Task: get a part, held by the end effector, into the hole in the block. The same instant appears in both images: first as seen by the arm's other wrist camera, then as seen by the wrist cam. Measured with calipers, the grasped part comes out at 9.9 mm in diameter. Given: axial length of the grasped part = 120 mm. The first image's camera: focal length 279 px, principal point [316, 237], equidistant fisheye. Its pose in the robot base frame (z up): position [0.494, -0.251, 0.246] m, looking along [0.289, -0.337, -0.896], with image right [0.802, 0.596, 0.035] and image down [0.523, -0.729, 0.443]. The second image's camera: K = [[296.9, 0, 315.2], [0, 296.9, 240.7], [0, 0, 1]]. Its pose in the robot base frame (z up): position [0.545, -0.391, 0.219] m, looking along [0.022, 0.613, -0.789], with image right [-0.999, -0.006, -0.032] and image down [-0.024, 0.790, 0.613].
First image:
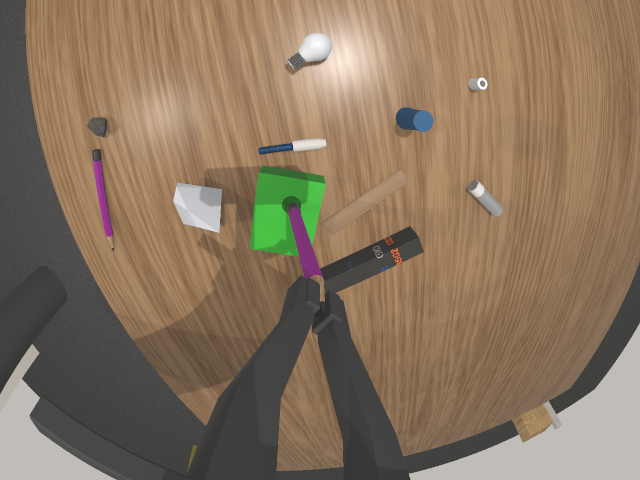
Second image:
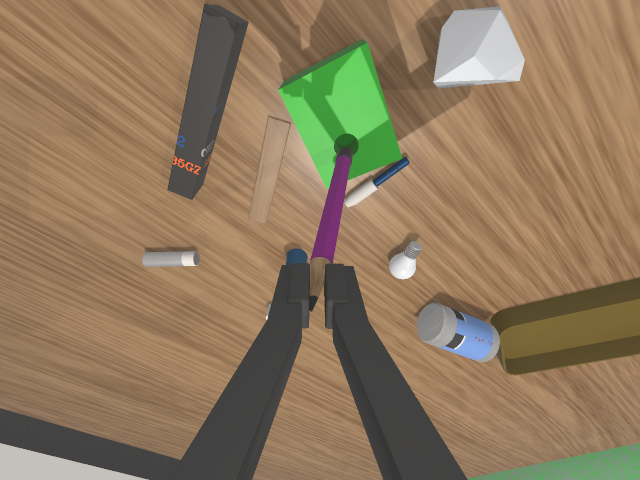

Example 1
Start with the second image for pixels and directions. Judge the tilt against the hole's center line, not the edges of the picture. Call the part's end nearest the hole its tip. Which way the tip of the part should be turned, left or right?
It should be turned to the left.
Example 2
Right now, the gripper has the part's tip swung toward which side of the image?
Right
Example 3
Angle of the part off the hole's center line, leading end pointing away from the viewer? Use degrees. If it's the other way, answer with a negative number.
-2
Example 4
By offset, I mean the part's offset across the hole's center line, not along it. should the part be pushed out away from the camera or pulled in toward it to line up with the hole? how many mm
pulled in toward the camera, 1.6 mm
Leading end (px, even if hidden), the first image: [293, 207]
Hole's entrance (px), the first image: [291, 205]
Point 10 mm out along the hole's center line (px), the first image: [290, 209]
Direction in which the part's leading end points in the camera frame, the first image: [-0.18, -0.46, 0.87]
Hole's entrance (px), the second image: [346, 146]
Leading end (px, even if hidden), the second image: [345, 153]
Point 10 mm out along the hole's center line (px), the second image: [347, 151]
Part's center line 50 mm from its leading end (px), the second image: [336, 196]
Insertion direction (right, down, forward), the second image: [0.03, -0.61, 0.79]
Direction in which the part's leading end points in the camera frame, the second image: [0.17, -0.65, 0.74]
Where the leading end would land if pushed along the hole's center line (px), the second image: [344, 148]
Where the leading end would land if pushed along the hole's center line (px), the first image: [293, 204]
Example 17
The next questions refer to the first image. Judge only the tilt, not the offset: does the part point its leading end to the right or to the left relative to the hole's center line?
Left
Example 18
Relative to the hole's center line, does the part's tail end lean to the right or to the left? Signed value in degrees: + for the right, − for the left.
9
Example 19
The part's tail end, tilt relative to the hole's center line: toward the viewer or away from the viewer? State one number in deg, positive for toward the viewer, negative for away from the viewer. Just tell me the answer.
0
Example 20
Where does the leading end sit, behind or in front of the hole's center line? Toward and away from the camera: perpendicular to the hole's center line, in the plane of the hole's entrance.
In front
